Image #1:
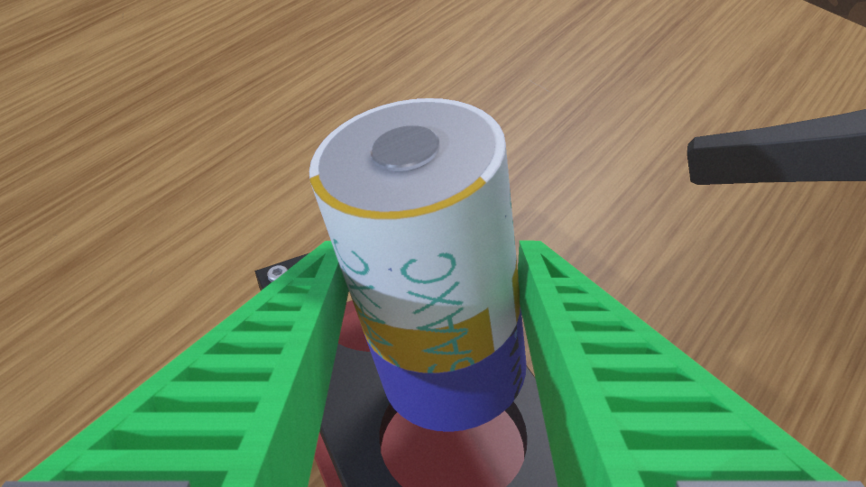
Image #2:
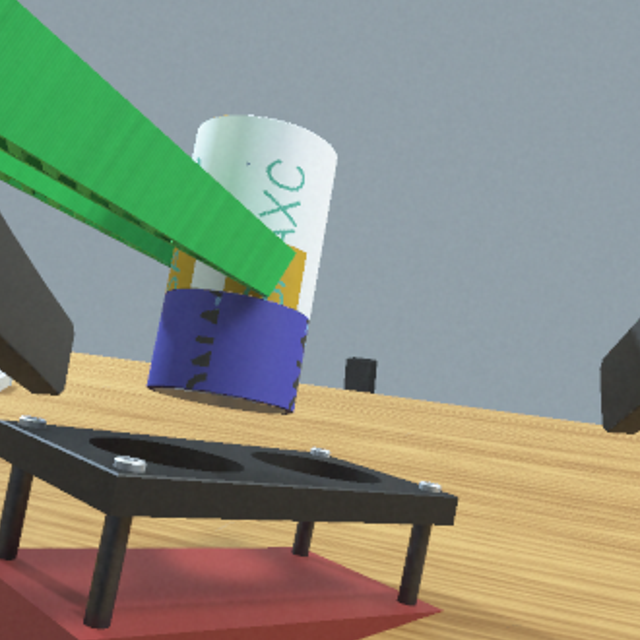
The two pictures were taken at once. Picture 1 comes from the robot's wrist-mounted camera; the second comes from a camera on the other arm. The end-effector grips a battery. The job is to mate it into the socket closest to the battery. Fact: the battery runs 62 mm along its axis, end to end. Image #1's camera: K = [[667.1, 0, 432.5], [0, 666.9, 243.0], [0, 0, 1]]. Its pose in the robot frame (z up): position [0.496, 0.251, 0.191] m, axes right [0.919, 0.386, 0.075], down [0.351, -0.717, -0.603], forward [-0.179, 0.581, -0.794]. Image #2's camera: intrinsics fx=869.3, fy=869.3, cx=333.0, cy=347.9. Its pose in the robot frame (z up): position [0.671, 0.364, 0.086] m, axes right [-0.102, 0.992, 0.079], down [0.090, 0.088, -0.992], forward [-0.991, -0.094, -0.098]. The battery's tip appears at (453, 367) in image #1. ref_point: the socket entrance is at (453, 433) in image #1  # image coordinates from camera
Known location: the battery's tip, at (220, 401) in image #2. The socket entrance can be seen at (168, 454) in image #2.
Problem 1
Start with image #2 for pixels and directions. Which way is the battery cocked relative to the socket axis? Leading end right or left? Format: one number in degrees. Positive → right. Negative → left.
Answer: 1

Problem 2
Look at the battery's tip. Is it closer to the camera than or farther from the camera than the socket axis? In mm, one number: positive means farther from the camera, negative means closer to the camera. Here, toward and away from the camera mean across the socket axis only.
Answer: 1.4

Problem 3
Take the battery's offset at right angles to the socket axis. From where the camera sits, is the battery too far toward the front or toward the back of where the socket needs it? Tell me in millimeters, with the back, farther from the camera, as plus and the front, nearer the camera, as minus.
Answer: +1.4 mm

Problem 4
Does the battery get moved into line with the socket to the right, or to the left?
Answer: left

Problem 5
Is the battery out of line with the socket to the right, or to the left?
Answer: right

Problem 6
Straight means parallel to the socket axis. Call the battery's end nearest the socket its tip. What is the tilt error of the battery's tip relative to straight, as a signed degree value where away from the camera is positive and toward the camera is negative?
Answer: -9°

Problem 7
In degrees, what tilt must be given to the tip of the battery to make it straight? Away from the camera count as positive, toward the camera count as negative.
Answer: +9°
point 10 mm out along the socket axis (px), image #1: (454, 410)
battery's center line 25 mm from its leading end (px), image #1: (437, 295)
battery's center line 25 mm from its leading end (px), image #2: (240, 293)
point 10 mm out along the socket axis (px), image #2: (177, 409)
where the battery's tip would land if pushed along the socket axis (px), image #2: (208, 460)
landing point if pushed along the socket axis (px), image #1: (452, 400)
